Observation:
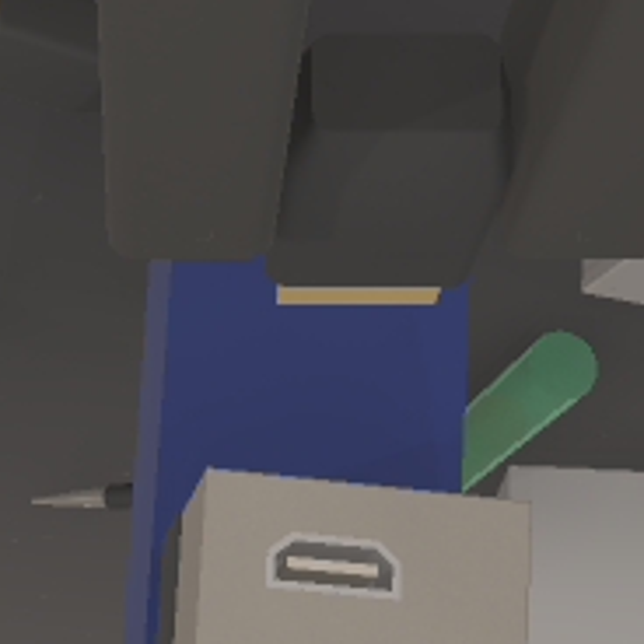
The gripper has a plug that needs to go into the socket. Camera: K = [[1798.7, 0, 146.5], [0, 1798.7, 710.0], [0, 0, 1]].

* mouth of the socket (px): [334, 564]
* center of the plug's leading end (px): [354, 281]
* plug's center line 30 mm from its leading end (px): [401, 101]
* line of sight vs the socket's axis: 19 degrees
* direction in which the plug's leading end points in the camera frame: [0.00, 0.20, 0.98]
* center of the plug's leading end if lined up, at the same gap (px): [487, 401]
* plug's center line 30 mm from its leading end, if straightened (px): [453, 116]
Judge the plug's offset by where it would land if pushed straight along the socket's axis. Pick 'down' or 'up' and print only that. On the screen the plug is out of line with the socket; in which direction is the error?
up
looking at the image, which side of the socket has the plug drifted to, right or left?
left
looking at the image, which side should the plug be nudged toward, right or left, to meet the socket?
right
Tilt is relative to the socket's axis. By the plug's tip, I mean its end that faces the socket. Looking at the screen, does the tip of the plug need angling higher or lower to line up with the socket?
Higher
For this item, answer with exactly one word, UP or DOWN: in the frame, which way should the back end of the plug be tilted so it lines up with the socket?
DOWN
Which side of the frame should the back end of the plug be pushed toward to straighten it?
Right
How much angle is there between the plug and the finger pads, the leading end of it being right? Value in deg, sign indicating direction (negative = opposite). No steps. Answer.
0
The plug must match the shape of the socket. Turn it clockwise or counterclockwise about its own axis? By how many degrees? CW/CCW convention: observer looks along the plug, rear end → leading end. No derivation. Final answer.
clockwise, 4 degrees
